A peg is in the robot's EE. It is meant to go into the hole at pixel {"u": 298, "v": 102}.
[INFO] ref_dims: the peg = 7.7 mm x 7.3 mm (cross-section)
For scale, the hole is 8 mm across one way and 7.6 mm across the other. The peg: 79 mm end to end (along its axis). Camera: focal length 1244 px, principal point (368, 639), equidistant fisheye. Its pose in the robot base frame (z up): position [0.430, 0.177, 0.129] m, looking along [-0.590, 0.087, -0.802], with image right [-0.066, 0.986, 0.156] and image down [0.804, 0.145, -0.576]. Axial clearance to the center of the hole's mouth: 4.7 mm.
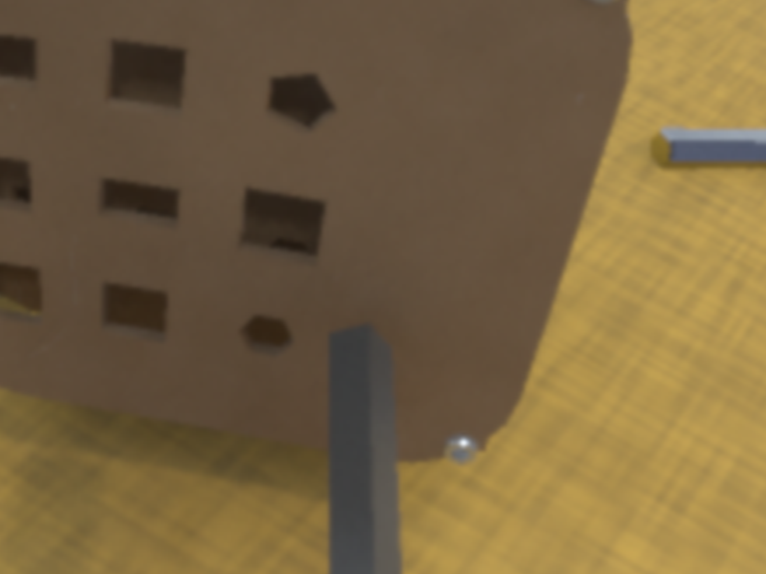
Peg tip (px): (357, 348)
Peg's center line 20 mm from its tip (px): (359, 469)
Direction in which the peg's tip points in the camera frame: [-0.02, -0.80, 0.60]
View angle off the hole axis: 30°
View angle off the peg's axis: 40°
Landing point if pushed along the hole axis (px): (362, 323)
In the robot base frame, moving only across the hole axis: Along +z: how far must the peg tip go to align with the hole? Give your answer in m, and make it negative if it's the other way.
0.0285
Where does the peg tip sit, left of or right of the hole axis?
Right
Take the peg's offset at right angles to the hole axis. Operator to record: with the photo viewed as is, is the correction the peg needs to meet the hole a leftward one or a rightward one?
Leftward
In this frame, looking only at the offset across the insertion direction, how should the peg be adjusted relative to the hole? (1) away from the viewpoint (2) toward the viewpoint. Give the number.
2
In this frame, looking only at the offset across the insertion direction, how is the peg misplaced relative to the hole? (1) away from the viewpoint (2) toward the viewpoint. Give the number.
1
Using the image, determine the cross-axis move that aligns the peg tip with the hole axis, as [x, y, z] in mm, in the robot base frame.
[-0.6, -11.3, 28.5]
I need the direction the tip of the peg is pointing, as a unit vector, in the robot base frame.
[-1.00, -0.08, -0.02]
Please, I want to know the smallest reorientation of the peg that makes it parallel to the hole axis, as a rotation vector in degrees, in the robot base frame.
[0, 1, -8]
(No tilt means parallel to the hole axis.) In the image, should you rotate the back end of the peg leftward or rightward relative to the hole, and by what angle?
Leftward, 8°
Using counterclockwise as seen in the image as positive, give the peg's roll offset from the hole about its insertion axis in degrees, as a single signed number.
9
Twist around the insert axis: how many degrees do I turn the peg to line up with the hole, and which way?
9°, clockwise
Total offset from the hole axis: 0.0306 m
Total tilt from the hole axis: 8°
